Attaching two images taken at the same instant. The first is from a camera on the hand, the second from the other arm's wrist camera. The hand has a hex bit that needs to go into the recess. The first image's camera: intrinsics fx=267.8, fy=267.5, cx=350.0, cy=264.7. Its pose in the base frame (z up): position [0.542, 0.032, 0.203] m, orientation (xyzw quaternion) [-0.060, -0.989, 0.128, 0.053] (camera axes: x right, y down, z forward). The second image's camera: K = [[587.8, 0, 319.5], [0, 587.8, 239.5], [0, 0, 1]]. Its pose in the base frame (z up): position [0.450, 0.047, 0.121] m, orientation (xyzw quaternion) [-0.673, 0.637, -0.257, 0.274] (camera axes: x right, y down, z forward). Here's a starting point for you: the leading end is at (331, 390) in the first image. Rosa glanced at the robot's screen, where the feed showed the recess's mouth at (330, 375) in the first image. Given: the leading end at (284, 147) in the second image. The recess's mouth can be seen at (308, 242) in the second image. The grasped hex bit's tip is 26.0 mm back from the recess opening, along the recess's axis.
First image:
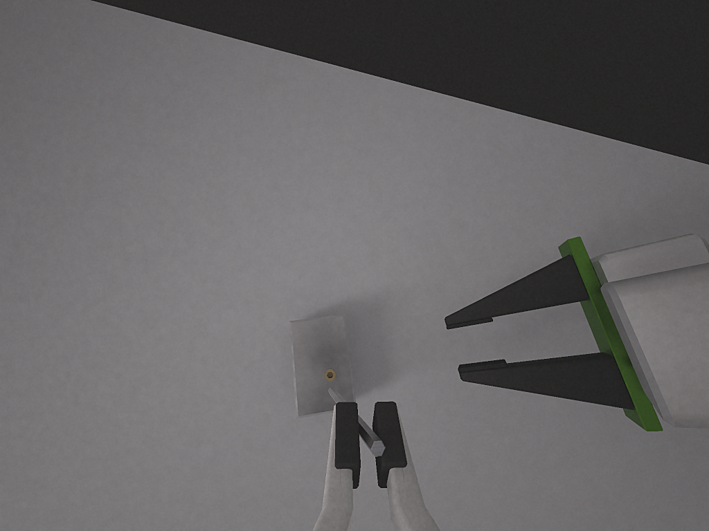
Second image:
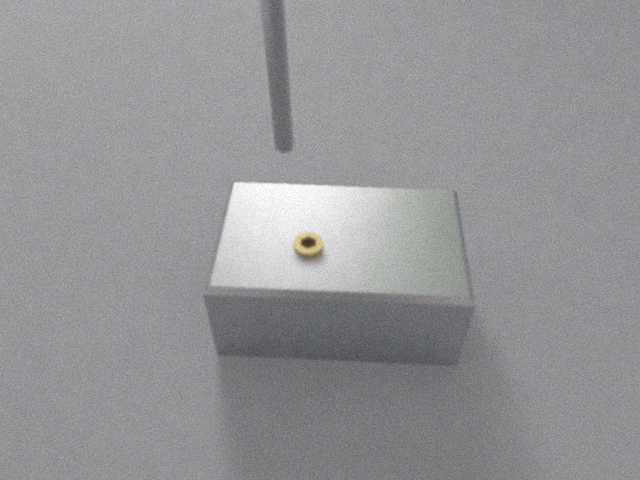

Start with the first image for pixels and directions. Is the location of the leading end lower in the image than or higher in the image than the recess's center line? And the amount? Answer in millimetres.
4 mm lower

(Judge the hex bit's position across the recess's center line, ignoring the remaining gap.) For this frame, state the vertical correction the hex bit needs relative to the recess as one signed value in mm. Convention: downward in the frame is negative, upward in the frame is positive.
+4 mm
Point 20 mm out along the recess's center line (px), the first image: (330, 379)
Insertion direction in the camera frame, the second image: [0.00, 0.70, 0.72]

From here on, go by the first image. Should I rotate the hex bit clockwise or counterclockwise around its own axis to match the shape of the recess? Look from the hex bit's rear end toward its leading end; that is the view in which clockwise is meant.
Counterclockwise
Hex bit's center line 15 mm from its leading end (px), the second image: (279, 84)
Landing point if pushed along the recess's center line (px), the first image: (330, 382)

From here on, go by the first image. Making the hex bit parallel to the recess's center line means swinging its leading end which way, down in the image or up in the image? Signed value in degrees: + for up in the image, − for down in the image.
+0.6

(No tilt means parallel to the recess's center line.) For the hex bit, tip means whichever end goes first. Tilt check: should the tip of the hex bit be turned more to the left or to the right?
right
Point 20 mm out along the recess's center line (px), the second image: (306, 173)
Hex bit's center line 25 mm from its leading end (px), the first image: (339, 400)
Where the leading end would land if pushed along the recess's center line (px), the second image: (289, 241)
